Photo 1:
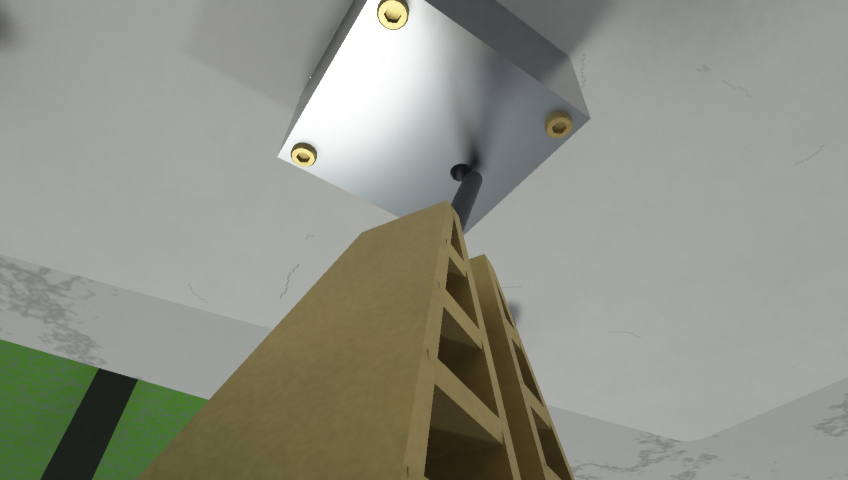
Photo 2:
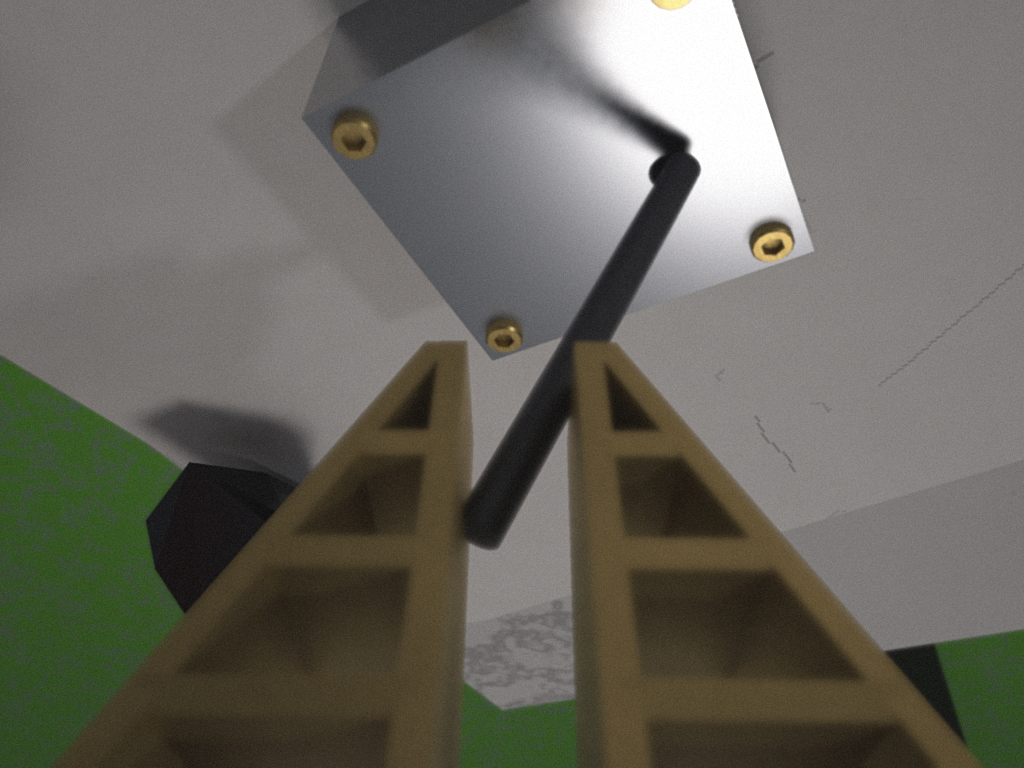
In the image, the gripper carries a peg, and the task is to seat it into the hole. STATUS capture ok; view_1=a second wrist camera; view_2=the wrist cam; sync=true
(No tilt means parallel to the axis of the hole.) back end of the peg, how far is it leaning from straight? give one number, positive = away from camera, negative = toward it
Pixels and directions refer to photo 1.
-21.4°

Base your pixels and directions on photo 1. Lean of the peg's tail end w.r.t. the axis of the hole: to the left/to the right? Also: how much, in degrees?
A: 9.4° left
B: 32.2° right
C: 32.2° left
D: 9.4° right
A

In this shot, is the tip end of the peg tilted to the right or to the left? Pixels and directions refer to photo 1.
It's tilted to the right.
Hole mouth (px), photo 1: [461, 172]
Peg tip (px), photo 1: [473, 179]
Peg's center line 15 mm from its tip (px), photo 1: [464, 199]
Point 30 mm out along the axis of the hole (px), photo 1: [463, 255]
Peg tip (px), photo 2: [684, 167]
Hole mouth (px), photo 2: [669, 172]
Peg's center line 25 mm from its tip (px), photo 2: [623, 274]
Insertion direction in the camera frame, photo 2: [0.03, -0.75, 0.67]
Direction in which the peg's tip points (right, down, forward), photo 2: [0.43, -0.68, 0.59]
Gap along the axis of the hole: 2.9 mm
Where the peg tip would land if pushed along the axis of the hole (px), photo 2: [682, 156]
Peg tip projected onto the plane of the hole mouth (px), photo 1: [472, 172]
